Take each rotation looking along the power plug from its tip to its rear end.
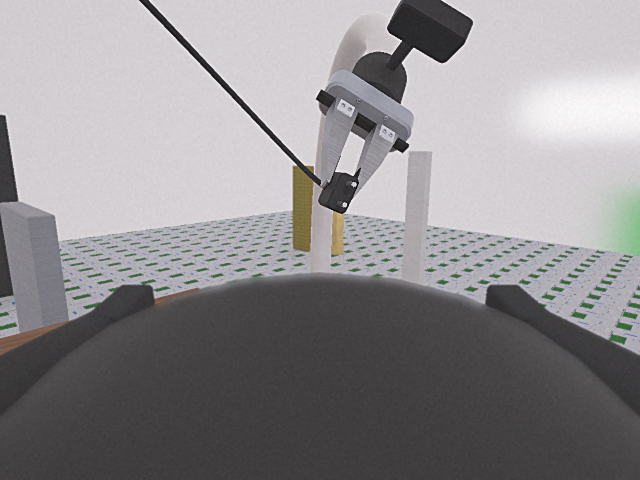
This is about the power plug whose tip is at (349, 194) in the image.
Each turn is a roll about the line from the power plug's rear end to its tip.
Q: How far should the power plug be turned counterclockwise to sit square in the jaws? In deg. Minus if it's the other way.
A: -5
